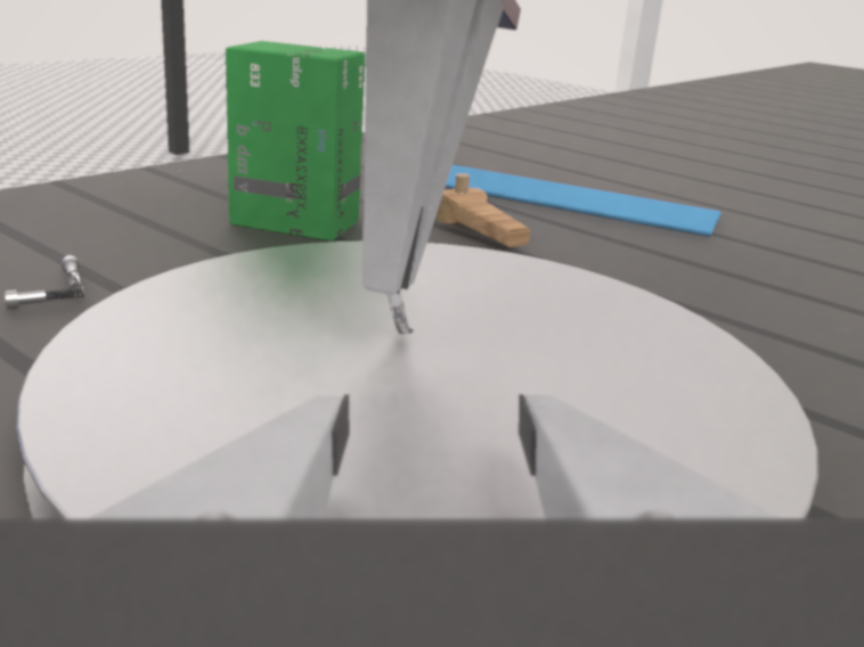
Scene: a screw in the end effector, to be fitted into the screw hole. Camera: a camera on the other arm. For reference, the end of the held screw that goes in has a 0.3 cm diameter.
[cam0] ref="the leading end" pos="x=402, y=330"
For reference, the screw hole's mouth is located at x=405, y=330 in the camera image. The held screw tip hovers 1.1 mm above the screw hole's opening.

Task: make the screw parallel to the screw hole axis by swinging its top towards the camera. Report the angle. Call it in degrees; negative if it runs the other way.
-23
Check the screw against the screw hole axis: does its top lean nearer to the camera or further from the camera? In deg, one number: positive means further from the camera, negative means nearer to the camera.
-23
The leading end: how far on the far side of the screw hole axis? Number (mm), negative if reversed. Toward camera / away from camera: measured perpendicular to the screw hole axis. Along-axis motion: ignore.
-2
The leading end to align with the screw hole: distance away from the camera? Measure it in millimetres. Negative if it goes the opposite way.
2
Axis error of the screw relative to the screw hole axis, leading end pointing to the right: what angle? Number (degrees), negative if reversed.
12
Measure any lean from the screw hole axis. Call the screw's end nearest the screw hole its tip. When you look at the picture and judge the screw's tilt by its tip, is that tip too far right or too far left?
The tip is too far right.
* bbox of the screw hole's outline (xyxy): [397, 327, 413, 333]
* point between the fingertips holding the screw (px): x=388, y=288
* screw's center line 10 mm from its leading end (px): x=395, y=298
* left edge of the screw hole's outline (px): x=397, y=329
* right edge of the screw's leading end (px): x=409, y=329
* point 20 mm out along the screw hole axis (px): x=411, y=245
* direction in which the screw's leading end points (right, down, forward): [0.15, 0.68, 0.71]
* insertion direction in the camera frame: [-0.07, 0.92, 0.39]
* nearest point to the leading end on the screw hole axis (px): x=406, y=326
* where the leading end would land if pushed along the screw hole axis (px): x=402, y=334
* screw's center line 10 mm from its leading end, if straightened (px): x=405, y=287
